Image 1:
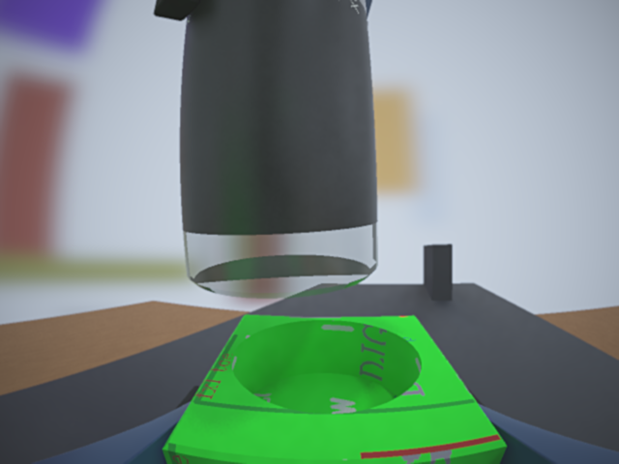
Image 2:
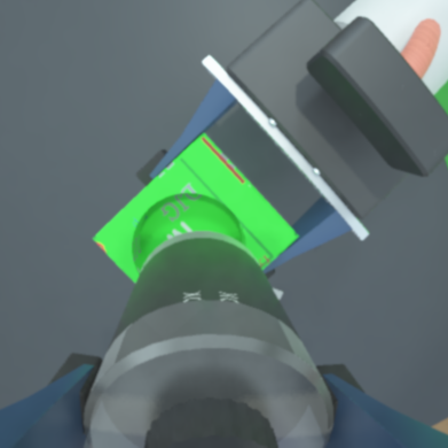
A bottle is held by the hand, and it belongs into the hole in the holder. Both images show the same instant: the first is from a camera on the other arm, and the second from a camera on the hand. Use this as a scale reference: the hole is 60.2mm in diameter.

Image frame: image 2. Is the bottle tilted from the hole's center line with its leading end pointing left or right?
left
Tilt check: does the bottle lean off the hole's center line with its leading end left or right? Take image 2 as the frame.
left
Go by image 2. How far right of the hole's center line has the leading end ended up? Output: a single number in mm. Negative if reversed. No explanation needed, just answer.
8
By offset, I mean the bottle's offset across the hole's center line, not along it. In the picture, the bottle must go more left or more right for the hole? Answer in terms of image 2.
More left
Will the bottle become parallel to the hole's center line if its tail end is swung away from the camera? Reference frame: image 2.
no
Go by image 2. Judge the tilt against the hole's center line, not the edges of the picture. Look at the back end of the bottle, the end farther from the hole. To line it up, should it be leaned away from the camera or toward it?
Toward it
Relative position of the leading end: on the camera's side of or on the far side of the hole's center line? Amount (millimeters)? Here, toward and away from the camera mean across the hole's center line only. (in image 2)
far side, 12 mm
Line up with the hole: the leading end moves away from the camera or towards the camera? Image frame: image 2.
towards
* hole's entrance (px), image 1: (326, 355)
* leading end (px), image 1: (282, 270)
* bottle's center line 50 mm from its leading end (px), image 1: (276, 108)
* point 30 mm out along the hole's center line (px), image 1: (328, 264)
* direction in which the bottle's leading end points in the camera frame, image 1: [0.03, 0.99, 0.11]
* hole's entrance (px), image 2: (188, 250)
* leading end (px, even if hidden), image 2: (201, 291)
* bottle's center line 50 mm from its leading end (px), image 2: (204, 344)
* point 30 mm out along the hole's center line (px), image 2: (186, 266)
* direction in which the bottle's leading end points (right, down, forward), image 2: [-0.04, -0.06, 1.00]
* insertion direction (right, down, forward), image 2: [-0.02, -0.03, 1.00]
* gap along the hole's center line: 27 mm
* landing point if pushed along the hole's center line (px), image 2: (201, 274)
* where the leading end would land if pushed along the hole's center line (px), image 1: (283, 348)
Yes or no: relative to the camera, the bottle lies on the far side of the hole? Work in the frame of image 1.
Yes
